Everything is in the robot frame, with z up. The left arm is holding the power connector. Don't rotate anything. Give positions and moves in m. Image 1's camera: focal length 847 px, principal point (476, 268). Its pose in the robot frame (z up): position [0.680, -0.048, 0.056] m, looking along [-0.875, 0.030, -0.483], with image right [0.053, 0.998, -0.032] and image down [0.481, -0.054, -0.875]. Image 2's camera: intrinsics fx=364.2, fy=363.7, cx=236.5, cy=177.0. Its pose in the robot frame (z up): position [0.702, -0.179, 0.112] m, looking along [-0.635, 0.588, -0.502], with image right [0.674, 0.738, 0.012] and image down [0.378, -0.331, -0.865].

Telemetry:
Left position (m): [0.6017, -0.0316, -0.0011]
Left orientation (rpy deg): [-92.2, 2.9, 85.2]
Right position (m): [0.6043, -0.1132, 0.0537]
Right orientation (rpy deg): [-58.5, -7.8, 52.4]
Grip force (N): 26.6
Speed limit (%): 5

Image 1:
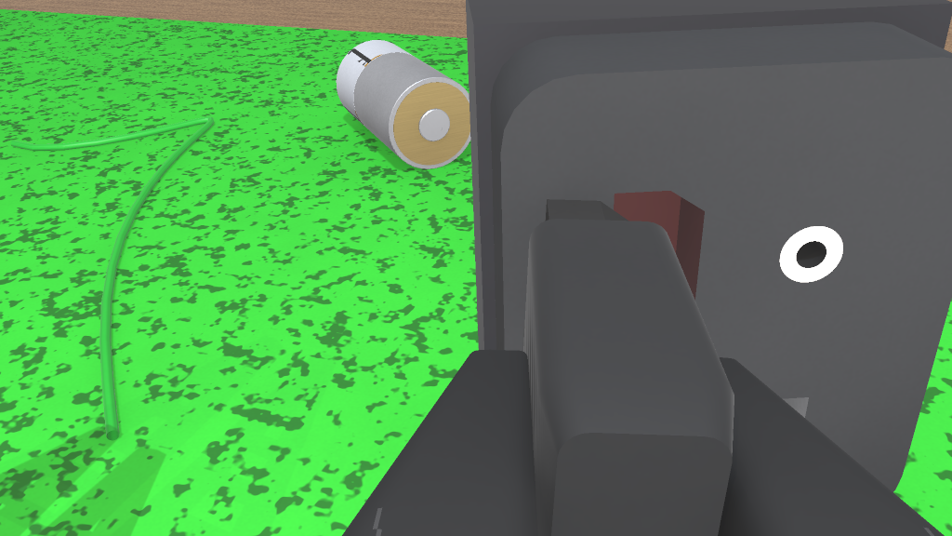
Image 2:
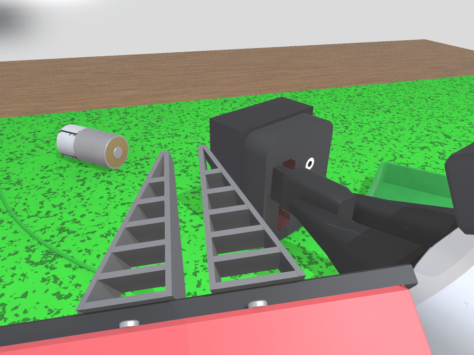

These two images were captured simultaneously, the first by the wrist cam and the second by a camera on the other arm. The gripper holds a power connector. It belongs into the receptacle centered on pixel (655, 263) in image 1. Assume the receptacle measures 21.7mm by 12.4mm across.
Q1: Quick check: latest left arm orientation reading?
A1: [-92.2, 2.9, 85.2]

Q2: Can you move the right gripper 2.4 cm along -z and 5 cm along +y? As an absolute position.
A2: [0.6043, -0.0632, 0.0297]

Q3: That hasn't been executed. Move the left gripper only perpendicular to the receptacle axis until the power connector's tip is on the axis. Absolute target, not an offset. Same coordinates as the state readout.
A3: [0.6017, -0.0217, -0.0010]
